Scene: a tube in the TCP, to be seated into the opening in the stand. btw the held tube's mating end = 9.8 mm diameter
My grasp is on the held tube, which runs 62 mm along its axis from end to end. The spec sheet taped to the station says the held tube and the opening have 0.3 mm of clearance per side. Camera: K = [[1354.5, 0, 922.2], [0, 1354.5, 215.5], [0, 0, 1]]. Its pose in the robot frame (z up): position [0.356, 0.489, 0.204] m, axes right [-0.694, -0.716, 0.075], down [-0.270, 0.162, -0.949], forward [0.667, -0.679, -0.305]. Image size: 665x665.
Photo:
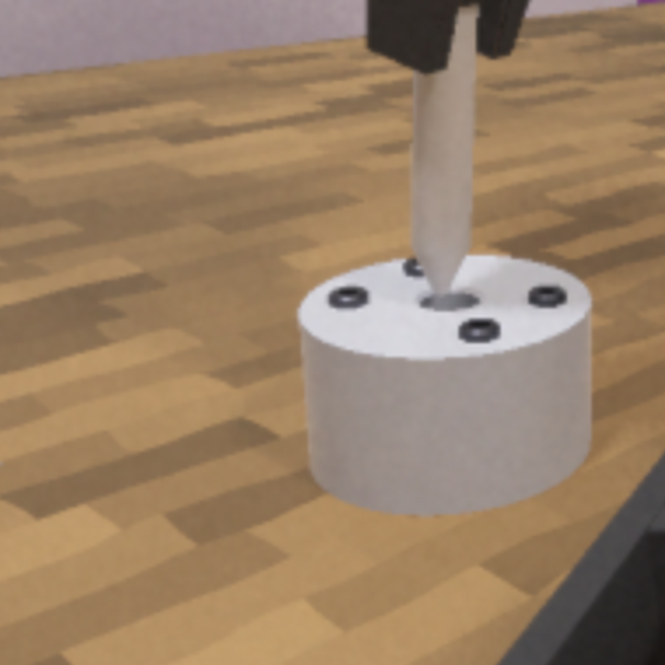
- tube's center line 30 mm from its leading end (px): (443, 126)
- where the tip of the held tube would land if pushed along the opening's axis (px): (440, 308)
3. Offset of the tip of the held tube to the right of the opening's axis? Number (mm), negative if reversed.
-2
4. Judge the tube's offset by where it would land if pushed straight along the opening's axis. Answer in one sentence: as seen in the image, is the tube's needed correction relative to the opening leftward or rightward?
Its needed correction is rightward.
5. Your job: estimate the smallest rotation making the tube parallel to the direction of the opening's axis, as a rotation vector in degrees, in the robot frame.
[-2, 1, 0]
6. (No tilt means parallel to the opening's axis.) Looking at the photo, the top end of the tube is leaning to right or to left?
right
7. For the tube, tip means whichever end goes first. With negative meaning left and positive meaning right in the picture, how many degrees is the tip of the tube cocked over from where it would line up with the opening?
-3°
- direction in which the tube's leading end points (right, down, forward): [-0.12, 0.95, 0.29]
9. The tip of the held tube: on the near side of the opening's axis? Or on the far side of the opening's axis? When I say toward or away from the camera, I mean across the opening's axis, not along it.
near side
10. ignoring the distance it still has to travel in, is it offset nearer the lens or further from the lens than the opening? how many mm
nearer the lens, 4 mm
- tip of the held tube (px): (440, 292)
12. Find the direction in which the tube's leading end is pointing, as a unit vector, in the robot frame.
[0.02, 0.04, -1.00]
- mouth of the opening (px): (450, 298)
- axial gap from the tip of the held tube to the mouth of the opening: 3 mm
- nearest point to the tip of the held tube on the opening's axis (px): (449, 283)
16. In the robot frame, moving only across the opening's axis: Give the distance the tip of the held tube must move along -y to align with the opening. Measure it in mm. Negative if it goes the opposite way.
3
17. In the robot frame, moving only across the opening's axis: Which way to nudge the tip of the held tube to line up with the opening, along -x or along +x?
+x
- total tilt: 3°
